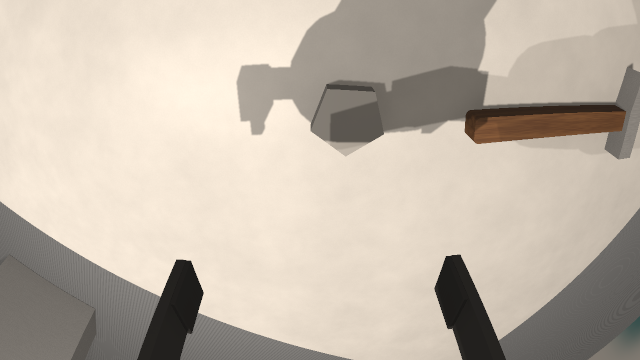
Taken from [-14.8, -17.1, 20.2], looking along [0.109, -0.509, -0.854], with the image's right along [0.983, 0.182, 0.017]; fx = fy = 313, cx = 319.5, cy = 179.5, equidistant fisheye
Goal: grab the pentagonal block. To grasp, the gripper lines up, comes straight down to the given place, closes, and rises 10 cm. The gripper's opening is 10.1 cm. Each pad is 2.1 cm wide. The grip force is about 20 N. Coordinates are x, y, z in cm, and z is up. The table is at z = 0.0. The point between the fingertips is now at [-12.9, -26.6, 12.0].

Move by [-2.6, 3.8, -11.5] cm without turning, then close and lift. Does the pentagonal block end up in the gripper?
No
